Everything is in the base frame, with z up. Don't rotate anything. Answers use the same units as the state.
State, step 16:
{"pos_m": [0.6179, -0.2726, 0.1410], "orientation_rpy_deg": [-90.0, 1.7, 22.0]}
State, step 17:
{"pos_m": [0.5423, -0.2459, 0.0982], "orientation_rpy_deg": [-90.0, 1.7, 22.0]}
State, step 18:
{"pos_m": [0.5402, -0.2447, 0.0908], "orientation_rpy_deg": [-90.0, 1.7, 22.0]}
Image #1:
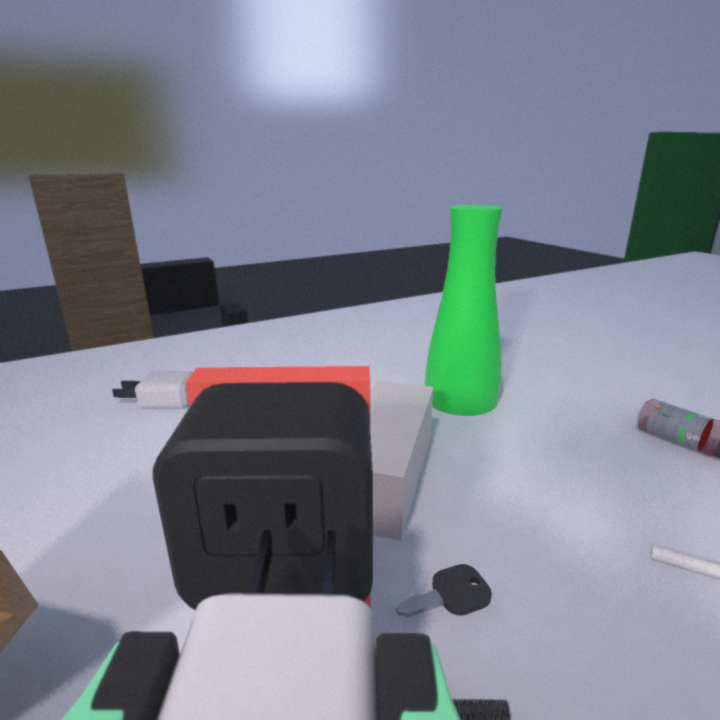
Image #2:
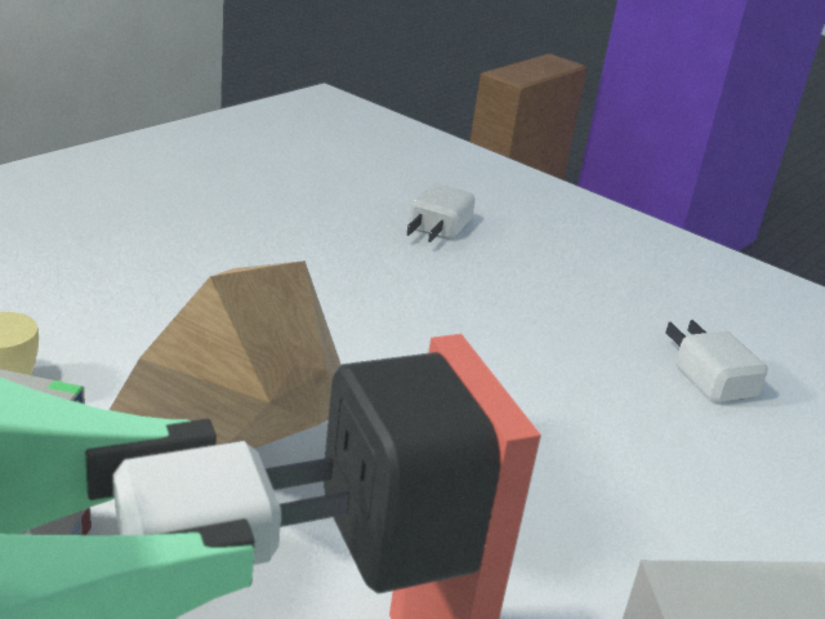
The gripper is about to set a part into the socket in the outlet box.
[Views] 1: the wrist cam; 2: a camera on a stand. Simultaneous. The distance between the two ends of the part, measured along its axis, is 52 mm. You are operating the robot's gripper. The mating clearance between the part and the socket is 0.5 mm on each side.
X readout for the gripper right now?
0.5402

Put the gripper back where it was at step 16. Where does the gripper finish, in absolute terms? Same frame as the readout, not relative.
[0.6179, -0.2726, 0.1410]

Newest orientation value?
[-90.0, 1.7, 22.0]
